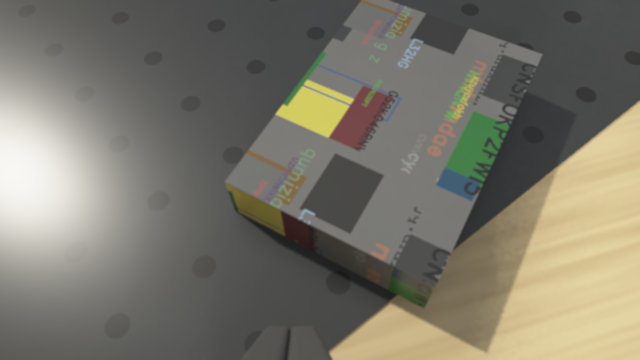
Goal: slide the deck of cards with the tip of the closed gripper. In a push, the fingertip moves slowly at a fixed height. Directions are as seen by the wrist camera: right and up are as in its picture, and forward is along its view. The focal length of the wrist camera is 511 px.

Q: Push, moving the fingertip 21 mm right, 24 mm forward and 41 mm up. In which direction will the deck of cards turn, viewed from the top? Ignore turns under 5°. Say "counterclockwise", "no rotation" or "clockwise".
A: no rotation
